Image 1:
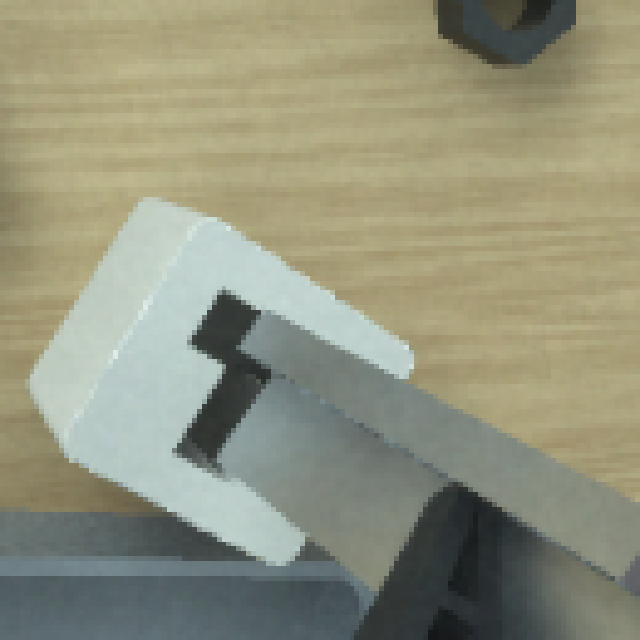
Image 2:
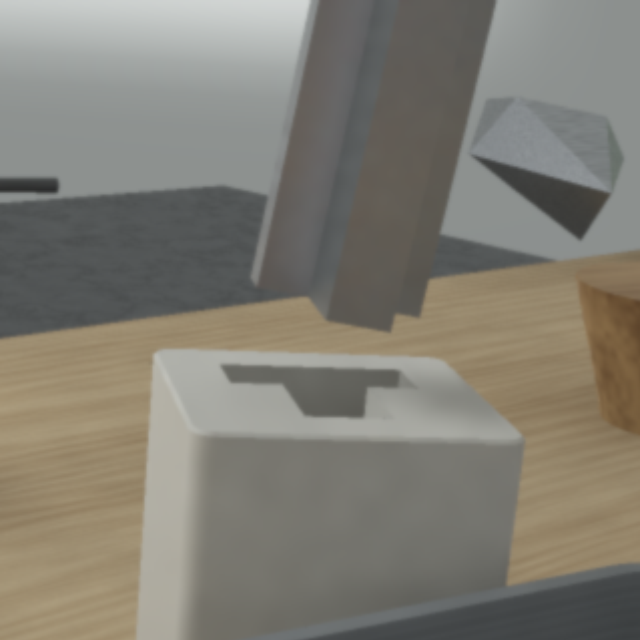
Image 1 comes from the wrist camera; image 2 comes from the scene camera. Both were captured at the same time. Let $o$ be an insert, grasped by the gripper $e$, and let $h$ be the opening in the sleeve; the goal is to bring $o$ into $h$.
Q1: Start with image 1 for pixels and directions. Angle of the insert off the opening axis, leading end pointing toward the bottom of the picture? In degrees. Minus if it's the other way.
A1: -4
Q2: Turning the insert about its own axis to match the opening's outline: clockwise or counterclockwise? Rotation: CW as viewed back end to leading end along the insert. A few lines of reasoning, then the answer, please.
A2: Across its leading end, its midline runs from x=236, y=473 to x=321, y=349
Matched to the opening, that would run from x=239, y=475 to x=318, y=347
So it's rolled about 3° clockwise
So: Counterclockwise
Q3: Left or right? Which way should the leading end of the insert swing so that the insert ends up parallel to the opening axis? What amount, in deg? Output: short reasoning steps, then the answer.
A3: Leading end at x=278, y=411
50 mm back along its center line: x=488, y=550
If it were straight, that would be at x=430, y=525
The difference has a component of 59.7 px right
At about 10.01 px/mm, that's 59.7 / 10.01 = 6.0 mm
Its back end leans asin(6.0 / 50) = 7° that way, so its leading end points left
So: Right, 7°
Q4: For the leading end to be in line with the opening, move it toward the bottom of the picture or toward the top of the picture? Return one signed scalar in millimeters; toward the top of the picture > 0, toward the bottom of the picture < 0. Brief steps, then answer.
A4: Leading end at x=278, y=411, opening at x=247, y=400
Gap along the axis ≈ 8.9 mm
Pushed straight in, it lands at x=259, y=396
Its miss has a component of 2.9 px toward the top of the picture
Scale that way ≈ 7.55 px/mm
Offset = 2.9 / 7.55 = 0.4 mm
So: -0.4
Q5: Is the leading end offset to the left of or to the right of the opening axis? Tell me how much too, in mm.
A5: Right, 1.6 mm
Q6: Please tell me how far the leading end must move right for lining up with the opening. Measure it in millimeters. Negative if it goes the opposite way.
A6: -1.6
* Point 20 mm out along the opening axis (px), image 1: x=292, y=435
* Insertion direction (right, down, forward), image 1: [-0.42, -0.26, 0.87]
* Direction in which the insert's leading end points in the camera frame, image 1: [-0.52, -0.31, 0.79]
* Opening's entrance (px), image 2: x=329, y=391
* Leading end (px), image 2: x=343, y=309
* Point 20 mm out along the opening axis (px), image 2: x=346, y=208
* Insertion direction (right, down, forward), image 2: [-0.07, 0.94, 0.33]
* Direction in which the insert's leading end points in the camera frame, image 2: [-0.20, 0.93, 0.29]
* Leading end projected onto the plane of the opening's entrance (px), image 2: x=336, y=388
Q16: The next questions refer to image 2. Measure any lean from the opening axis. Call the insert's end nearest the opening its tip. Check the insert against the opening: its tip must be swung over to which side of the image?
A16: Right
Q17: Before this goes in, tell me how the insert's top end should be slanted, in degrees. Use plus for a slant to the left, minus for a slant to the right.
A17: +7°
